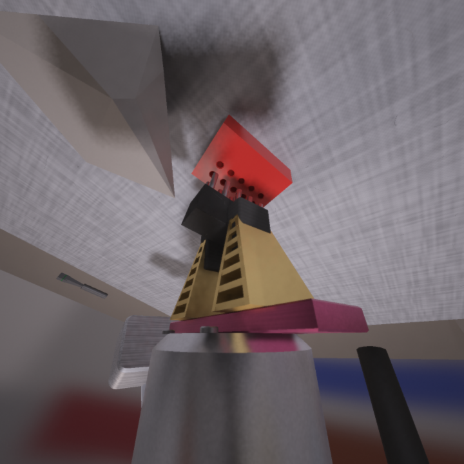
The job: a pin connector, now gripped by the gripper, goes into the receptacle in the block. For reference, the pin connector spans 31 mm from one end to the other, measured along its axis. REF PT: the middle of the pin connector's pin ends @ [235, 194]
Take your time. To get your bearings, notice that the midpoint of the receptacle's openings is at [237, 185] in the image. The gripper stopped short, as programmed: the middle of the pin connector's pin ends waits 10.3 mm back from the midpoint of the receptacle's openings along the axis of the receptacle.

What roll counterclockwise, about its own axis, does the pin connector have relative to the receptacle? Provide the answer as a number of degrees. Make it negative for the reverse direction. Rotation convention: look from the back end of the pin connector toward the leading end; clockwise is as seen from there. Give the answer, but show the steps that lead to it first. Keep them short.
Across its leading end, its midline runs from [209, 177] to [257, 209]
Matched to the receptacle, that would run from [209, 177] to [257, 209]
So it's rolled about 0°
Answer: 0
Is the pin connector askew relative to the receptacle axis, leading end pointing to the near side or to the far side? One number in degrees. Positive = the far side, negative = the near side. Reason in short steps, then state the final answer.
If it were straight, the pin connector would be seen about 34° from end-on
It's seen about 43° from end-on
Its back end leans 43 - 34 = 9° to the far side, so its leading end points to the near side
Answer: -9
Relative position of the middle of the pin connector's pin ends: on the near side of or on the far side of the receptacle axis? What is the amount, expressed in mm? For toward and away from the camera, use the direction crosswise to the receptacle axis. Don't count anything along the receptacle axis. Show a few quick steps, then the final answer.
Leading end at [235, 194], receptacle at [237, 185]
Gap along the axis ≈ 10.3 mm
Pushed straight in, it lands at [237, 185]
Its miss has a component of 0.1 px to the near side
Scale that way ≈ 1.4 px/mm
Offset = 0.1 / 1.4 = 0.1 mm
Answer: near side, 0.1 mm
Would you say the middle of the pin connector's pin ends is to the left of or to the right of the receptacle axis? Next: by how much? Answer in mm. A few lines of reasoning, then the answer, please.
Leading end at [235, 194], receptacle at [237, 185]
Gap along the axis ≈ 10.3 mm
Pushed straight in, it lands at [237, 185]
Its miss has a component of 0.0 px right
Scale that way ≈ 1.6 px/mm
Offset = 0.0 / 1.6 = 0.0 mm
Answer: 0.0 mm
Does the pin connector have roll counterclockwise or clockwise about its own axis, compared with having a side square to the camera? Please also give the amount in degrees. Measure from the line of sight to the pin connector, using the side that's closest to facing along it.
clockwise, 26°
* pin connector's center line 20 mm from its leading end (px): [229, 220]
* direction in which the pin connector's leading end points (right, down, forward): [0.17, -0.79, 0.59]
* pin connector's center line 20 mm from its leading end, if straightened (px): [229, 216]
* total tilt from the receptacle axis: 8°
